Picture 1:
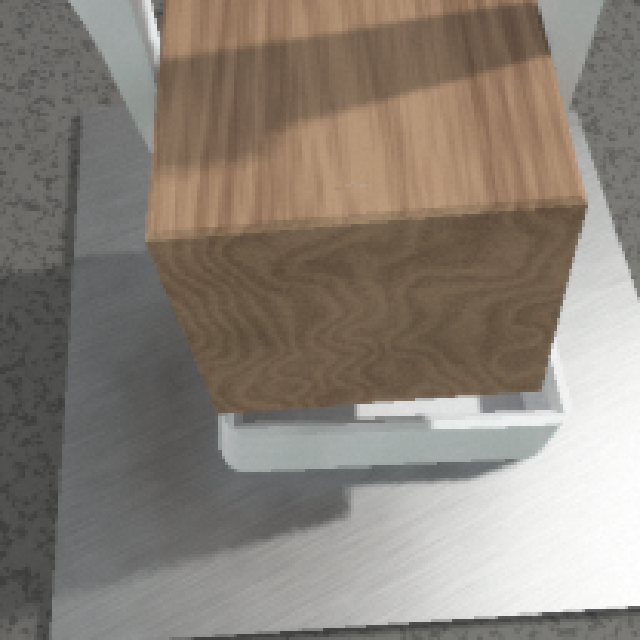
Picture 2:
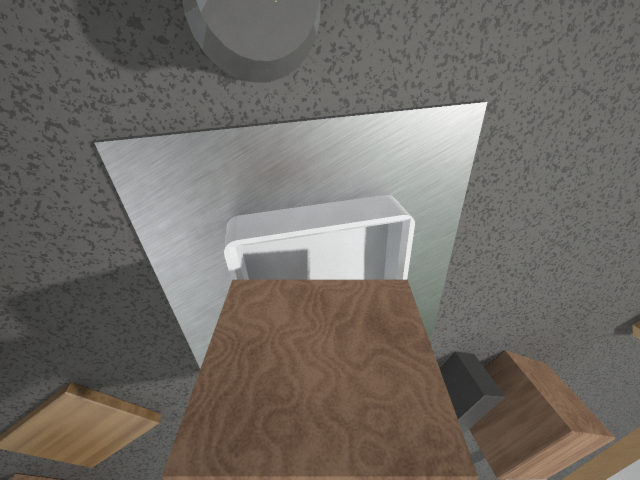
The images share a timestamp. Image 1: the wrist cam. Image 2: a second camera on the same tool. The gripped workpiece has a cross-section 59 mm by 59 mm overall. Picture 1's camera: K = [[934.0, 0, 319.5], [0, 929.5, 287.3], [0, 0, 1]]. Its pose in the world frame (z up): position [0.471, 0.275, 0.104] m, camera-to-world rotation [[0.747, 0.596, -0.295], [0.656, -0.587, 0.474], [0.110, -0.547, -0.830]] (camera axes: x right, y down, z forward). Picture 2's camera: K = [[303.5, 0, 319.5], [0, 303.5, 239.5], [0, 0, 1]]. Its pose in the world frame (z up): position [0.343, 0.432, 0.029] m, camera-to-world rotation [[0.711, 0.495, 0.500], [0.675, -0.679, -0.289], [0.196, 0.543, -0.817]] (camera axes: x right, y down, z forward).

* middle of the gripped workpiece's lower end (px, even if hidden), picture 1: (367, 272)
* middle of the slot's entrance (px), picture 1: (381, 280)
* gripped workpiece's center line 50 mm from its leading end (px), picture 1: (353, 95)
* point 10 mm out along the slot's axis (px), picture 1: (389, 254)
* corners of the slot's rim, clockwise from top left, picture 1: (230, 169), (493, 169), (553, 406), (243, 417)
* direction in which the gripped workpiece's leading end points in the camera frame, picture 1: [0.09, 0.54, 0.84]
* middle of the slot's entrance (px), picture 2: (327, 298)
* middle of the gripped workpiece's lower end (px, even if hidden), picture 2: (320, 334)
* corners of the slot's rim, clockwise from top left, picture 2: (235, 250), (405, 223), (391, 333), (263, 359)
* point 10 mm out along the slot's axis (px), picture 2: (332, 316)
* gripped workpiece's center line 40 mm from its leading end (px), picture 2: (320, 449)
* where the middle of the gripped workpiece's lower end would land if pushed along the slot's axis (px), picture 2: (314, 311)
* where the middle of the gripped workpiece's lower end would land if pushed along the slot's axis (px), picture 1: (358, 304)
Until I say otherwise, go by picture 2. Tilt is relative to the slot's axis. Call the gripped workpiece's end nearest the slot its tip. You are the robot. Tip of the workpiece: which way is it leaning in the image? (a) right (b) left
a
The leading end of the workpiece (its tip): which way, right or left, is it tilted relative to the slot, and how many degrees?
Right, 11°
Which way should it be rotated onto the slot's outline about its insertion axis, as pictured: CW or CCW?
CCW
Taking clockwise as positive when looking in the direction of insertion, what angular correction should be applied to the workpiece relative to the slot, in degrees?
-3°
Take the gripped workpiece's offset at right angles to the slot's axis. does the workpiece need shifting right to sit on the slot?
yes
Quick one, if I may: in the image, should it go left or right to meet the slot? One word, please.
right
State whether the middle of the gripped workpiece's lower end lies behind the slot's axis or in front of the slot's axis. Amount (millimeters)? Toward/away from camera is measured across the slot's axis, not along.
behind, 5.2 mm
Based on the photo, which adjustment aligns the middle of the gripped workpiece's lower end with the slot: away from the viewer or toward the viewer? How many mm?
toward, 5.2 mm
